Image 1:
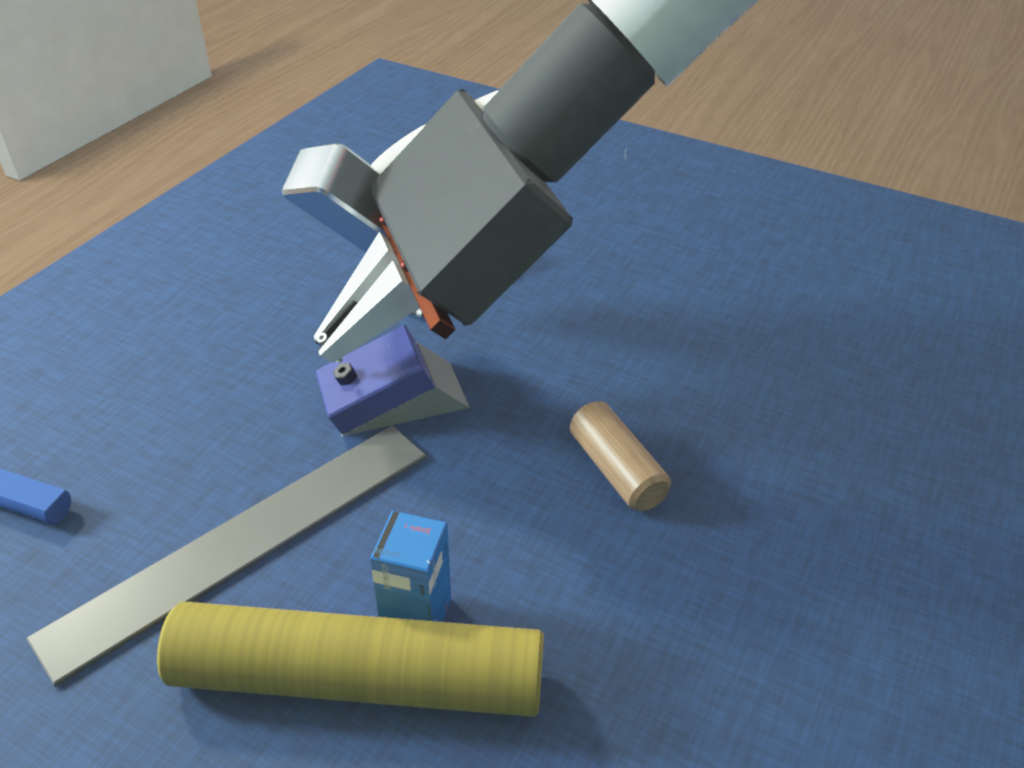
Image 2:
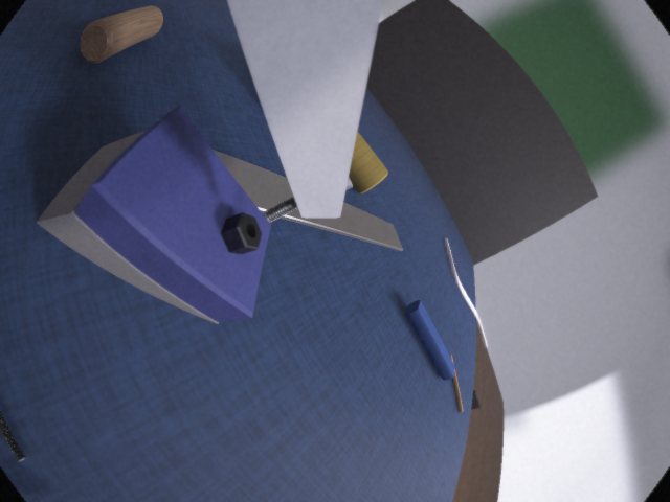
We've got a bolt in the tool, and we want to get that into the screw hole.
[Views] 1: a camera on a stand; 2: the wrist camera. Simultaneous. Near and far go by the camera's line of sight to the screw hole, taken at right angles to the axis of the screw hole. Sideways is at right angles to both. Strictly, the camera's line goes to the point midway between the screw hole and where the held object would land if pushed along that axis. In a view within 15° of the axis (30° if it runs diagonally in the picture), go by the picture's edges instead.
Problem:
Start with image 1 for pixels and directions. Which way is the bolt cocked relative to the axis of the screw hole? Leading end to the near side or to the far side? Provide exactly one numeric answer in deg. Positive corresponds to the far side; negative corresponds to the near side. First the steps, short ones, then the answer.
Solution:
If it were straight, the bolt would be seen about 51° from end-on
It's seen about 38° from end-on
Its back end leans 51 - 38 = 13° to the near side, so its leading end points to the far side
=> 13
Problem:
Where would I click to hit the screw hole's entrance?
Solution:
[342, 369]
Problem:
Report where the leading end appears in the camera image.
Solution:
[339, 360]
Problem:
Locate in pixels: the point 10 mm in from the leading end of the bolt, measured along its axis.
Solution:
[330, 348]
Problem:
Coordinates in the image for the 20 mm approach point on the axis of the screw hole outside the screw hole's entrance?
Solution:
[320, 340]
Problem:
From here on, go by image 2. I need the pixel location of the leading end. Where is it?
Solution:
[267, 217]
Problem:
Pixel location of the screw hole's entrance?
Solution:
[251, 230]
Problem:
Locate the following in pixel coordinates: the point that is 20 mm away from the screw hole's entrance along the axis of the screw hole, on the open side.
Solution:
[330, 204]
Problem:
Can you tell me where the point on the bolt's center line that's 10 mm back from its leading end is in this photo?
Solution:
[307, 196]
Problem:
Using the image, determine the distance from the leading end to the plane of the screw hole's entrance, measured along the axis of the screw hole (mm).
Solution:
5.8
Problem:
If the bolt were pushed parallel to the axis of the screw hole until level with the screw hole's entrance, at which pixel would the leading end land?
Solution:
[247, 224]
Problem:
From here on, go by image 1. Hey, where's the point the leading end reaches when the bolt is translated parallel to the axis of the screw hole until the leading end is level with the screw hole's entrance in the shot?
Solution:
[345, 368]
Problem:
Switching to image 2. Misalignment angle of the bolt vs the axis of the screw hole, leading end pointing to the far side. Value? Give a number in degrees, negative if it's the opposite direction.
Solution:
-10
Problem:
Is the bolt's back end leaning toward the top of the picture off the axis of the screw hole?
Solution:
yes
